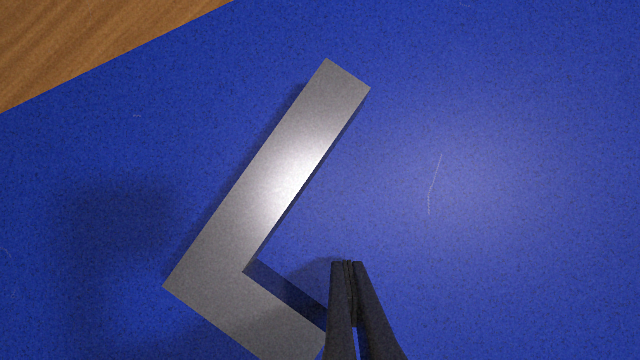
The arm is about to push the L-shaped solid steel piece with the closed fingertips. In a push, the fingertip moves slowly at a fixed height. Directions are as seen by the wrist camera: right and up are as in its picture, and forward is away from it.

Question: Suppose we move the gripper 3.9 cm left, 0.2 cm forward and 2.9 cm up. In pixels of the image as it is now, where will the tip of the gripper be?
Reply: (251, 200)

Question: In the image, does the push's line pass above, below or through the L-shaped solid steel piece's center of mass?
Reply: Through it

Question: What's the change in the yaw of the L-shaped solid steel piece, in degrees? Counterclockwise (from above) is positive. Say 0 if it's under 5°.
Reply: 0
